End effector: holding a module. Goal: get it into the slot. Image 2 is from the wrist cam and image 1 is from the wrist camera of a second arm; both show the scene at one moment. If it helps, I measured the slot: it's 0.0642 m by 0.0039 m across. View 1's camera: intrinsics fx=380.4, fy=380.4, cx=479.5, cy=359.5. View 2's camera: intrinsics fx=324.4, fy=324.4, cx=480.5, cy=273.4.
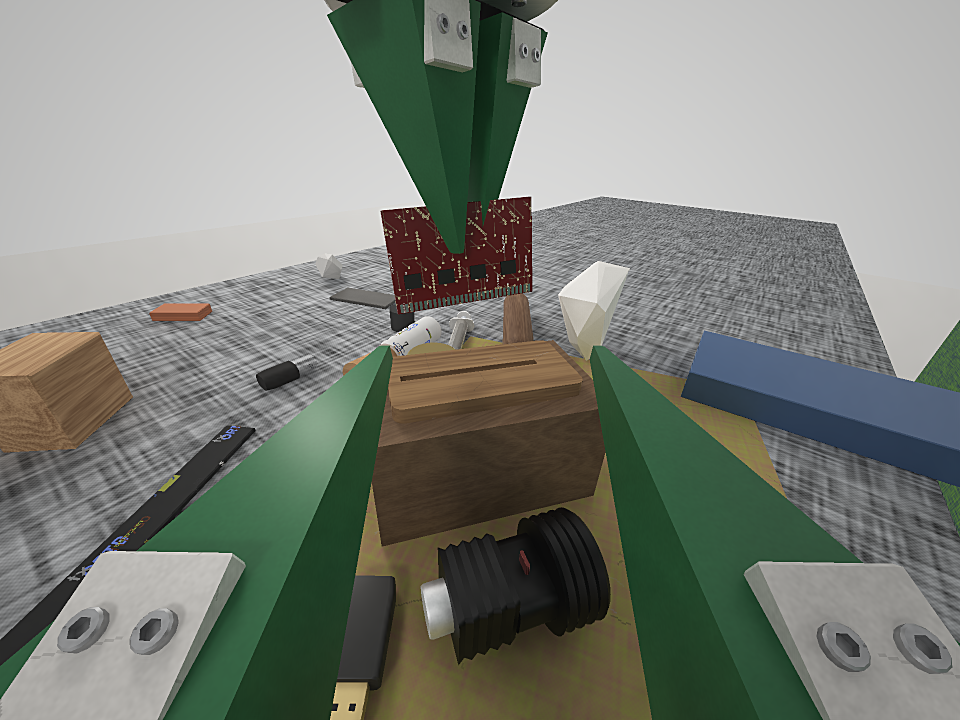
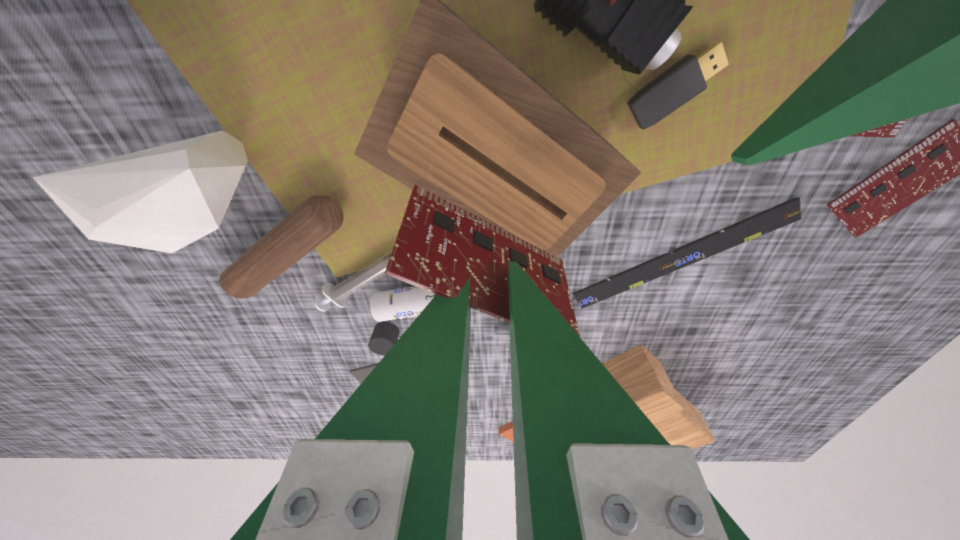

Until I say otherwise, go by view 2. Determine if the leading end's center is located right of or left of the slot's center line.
Left

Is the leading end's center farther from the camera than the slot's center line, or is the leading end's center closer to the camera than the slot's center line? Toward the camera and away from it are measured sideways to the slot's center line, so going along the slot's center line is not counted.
Farther

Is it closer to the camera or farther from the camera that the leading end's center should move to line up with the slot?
Closer

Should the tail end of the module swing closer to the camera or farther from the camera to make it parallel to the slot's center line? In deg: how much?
Closer, 8°

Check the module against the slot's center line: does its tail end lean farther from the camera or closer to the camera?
Farther

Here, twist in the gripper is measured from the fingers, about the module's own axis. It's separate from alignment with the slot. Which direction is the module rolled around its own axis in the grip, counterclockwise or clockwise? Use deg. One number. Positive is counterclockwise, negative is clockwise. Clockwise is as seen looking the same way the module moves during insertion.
-32

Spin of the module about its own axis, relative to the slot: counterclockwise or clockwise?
Counterclockwise
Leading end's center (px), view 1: (468, 302)
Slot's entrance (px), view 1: (471, 369)
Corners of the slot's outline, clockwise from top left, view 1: (399, 376), (534, 359), (537, 363), (400, 381)
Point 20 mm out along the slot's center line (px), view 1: (472, 330)
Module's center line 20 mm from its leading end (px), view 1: (464, 255)
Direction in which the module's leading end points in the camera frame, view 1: [0.07, 0.90, 0.43]
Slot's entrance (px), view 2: (507, 176)
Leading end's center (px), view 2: (494, 226)
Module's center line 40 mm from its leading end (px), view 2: (495, 314)
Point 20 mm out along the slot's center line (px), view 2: (509, 196)
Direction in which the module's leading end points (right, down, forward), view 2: [0.02, -0.70, 0.71]
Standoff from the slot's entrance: 29.2 mm
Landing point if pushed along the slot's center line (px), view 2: (493, 194)
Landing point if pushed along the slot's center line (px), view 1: (467, 359)

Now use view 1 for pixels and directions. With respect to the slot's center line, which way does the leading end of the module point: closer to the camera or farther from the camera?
Closer

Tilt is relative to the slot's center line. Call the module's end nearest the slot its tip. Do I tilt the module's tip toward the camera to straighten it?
No.
